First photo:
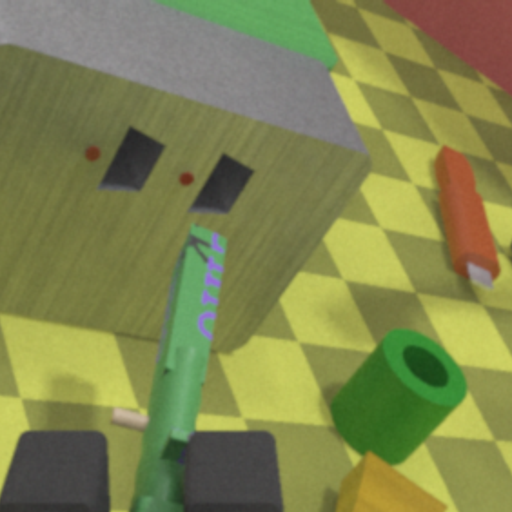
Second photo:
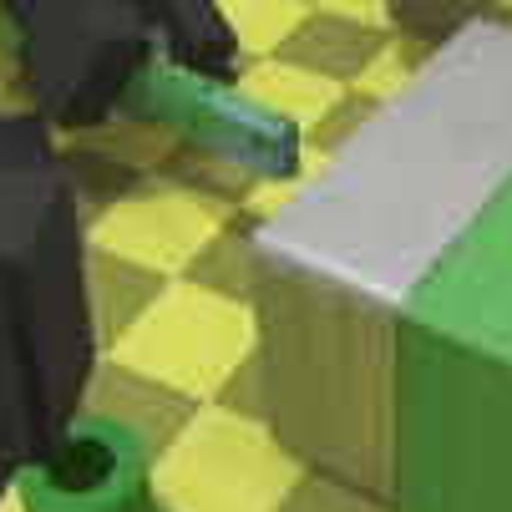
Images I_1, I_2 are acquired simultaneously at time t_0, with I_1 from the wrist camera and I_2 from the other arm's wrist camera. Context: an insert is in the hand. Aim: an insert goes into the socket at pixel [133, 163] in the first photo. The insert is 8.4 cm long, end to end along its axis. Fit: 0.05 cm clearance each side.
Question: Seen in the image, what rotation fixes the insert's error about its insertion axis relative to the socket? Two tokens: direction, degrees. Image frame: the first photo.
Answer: clockwise 13
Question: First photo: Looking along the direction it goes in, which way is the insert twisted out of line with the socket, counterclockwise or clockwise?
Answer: It's twisted 13° counterclockwise out of line.
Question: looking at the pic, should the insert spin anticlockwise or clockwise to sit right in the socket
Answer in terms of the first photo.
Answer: clockwise
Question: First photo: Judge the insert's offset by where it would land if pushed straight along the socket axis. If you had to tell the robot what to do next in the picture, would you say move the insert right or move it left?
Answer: I'd say move it left.
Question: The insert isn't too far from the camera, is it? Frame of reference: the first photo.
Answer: Yes, it is.
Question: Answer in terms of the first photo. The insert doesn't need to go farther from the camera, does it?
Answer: No, it doesn't.
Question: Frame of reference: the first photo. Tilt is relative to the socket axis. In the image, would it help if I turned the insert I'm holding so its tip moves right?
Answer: No
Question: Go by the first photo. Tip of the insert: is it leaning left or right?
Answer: Right.
